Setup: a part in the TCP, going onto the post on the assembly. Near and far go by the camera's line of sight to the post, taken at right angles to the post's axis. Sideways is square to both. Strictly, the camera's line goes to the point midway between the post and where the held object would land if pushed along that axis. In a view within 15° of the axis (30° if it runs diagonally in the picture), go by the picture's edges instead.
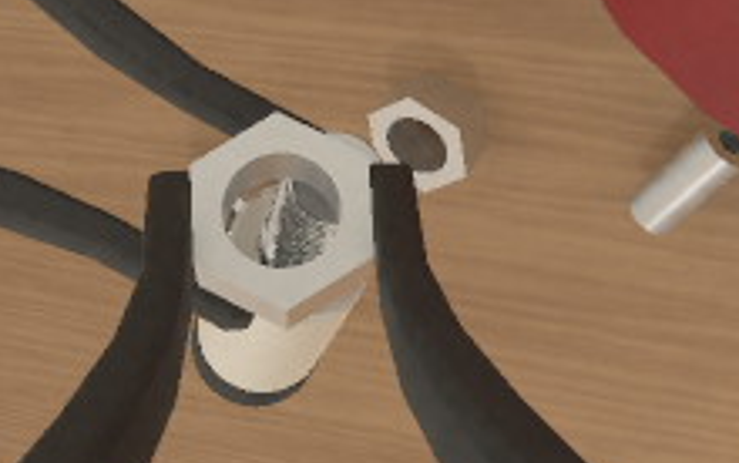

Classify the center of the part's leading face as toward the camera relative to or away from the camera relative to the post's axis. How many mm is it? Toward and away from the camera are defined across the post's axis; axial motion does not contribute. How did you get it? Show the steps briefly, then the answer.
Leading end at (282, 233), post at (337, 177)
Gap along the axis ≈ 1.4 mm
Pushed straight on, it lands at (280, 238)
Its miss has a component of 79.6 px toward the camera
Scale that way ≈ 9.97 px/mm
Offset = 79.6 / 9.97 = 8.0 mm
Answer: 8.0 mm toward
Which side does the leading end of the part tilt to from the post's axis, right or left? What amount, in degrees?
6° right
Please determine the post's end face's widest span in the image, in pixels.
101
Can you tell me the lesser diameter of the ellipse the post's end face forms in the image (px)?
93
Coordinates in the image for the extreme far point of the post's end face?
(357, 135)
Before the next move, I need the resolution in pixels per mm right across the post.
10.5
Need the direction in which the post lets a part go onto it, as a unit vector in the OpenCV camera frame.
[-0.12, 0.31, 0.94]
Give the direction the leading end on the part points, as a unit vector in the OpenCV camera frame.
[0.02, 0.28, 0.96]
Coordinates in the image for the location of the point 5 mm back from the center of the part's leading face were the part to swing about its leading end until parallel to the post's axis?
(289, 218)
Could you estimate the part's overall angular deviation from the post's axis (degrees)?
8
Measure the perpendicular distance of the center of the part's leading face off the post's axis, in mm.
8.3
